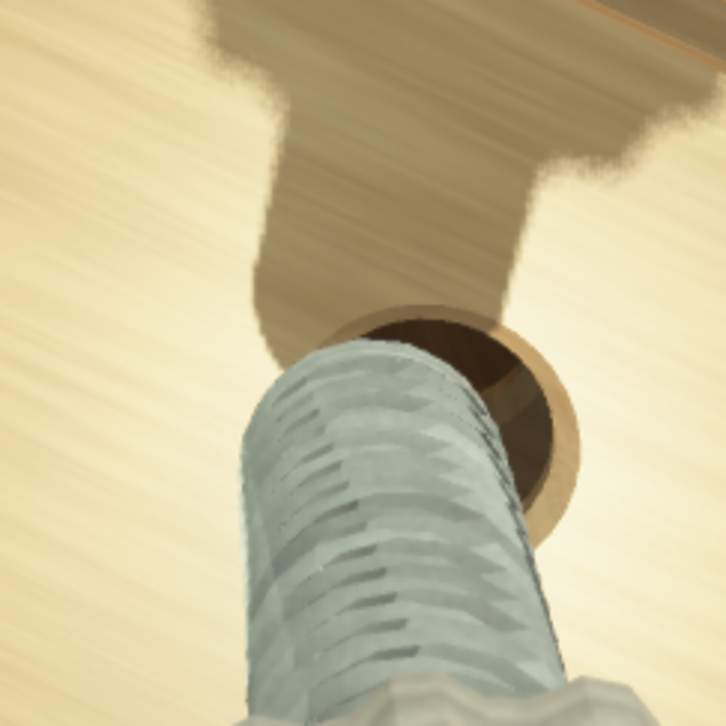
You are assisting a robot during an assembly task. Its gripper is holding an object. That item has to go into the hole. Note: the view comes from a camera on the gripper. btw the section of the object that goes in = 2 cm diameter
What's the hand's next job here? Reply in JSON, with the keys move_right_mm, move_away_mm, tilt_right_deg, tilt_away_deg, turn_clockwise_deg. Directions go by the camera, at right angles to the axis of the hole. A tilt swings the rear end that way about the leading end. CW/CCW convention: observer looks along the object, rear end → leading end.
{"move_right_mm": 4.4, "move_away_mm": 5.0, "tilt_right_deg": -6, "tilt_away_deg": 0, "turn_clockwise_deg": 0}
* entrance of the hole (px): [427, 447]
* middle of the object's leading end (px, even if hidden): [369, 459]
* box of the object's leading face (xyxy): [248, 345, 490, 570]
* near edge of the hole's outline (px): [433, 328]
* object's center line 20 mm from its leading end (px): [390, 587]
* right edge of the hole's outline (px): [555, 456]
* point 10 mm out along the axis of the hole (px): [427, 501]
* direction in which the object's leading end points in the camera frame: [0.03, -0.19, 0.98]
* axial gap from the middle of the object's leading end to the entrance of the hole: 14.1 mm
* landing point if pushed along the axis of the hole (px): [374, 384]
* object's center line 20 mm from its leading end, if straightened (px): [360, 585]
